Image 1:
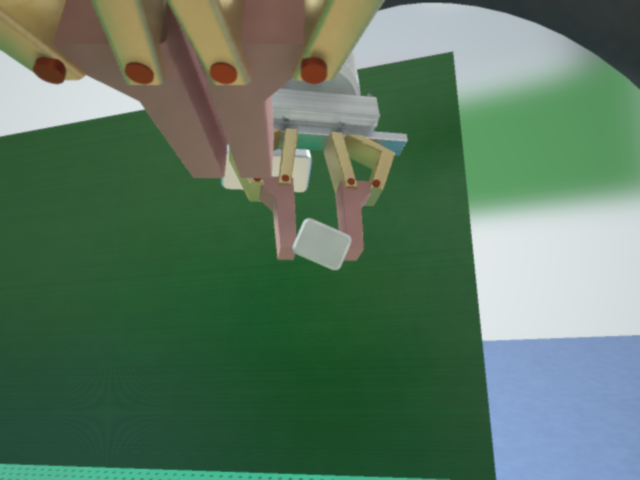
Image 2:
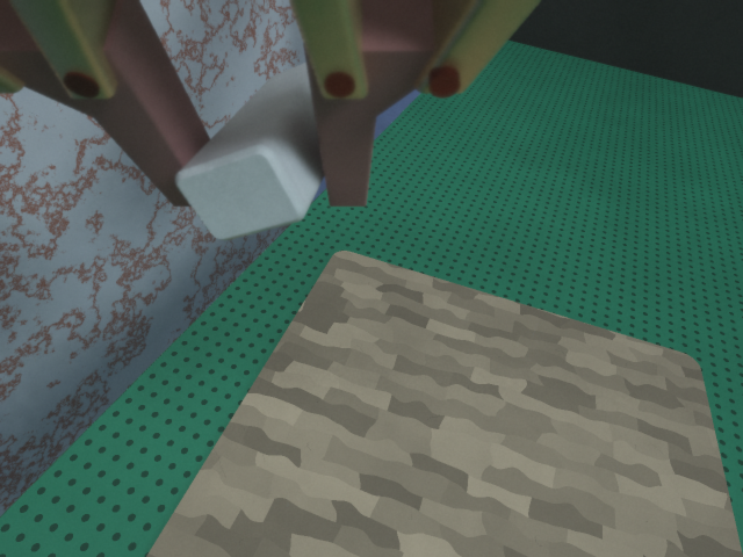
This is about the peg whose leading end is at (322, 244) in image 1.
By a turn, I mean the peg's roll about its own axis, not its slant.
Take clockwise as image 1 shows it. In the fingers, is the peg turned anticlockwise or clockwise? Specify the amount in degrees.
clockwise, 22 deg

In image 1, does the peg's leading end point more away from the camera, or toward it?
toward
